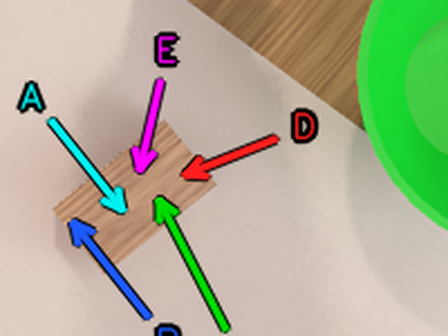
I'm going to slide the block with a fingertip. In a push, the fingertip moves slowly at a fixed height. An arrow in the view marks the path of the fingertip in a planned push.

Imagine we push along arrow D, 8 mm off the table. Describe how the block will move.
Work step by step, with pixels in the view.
The push goes from [274, 139] to [186, 174].
In the view, it goes mostly left.
The center of mass is at [133, 195].
The push's line passes through the center of mass.
Pushing left, through the center of mass, slides it with almost no turn.
Answer: It slides along with almost no turn.
